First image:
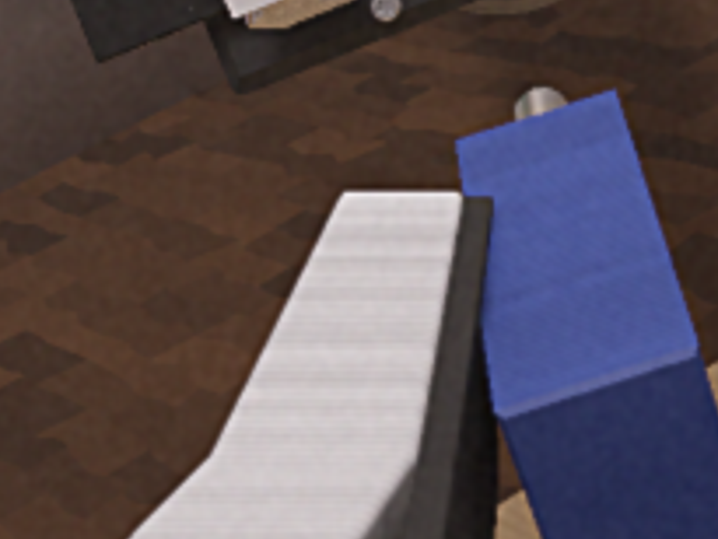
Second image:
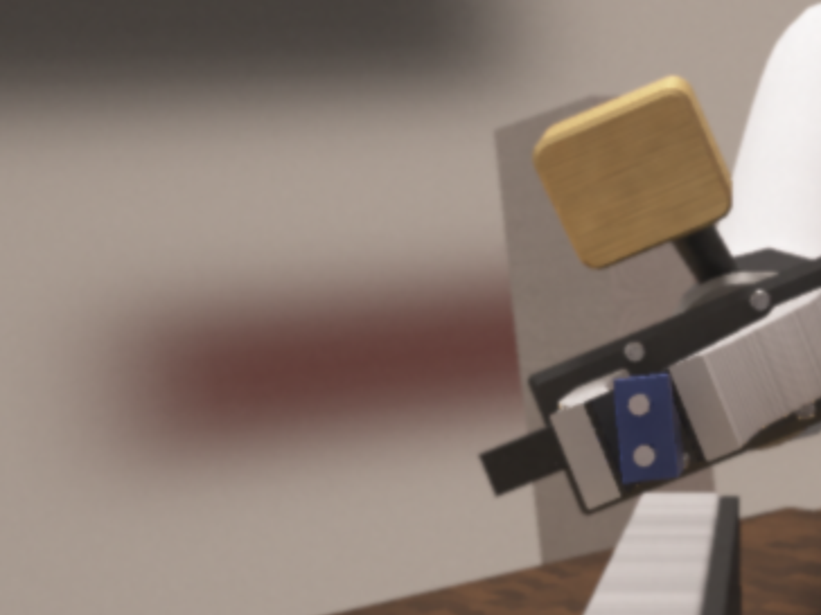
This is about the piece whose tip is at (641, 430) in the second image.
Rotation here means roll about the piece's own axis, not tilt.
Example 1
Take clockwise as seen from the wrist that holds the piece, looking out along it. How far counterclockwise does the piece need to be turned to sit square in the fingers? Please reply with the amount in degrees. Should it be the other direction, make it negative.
-16
